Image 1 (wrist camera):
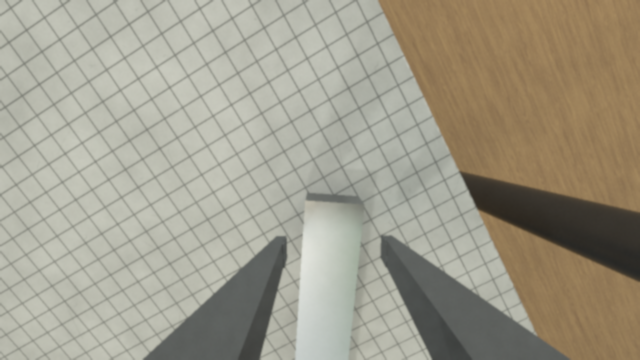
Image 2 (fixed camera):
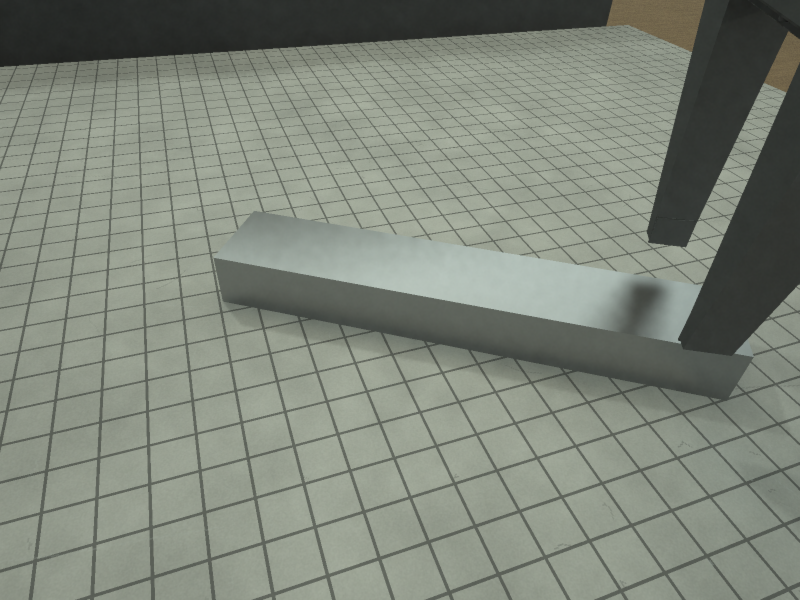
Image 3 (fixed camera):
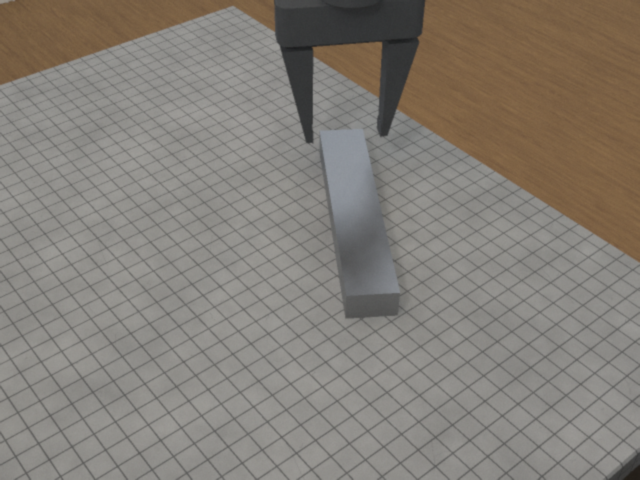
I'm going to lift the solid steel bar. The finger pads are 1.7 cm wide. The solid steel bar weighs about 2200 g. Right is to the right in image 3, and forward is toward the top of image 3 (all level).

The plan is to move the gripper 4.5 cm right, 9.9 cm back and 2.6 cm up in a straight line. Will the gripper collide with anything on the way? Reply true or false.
false
